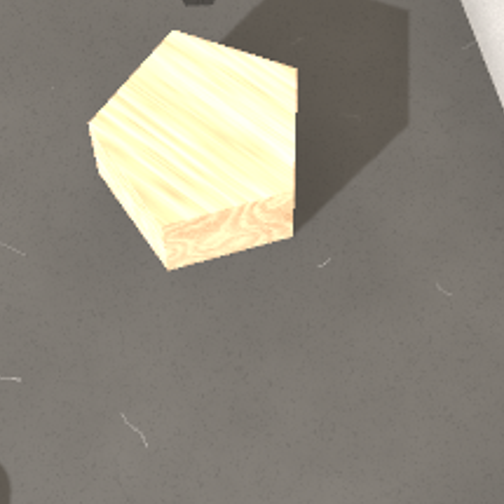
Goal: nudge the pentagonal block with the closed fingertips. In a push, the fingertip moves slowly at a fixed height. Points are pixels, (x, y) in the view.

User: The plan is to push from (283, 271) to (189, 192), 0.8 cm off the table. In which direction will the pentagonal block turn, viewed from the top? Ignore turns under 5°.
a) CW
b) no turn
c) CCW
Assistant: a
